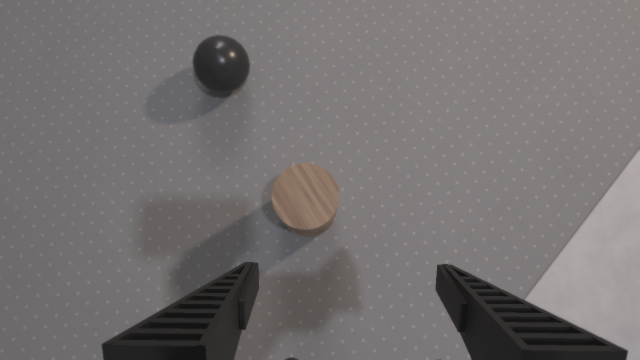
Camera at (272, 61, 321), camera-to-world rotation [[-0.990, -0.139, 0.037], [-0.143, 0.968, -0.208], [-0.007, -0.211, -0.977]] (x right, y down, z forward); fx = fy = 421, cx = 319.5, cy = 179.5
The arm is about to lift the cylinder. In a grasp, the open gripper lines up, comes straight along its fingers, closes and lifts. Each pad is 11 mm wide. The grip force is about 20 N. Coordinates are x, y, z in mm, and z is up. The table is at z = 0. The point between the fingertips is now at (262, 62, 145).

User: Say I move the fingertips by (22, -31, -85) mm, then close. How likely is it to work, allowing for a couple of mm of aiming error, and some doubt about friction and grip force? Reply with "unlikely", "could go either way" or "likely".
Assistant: unlikely
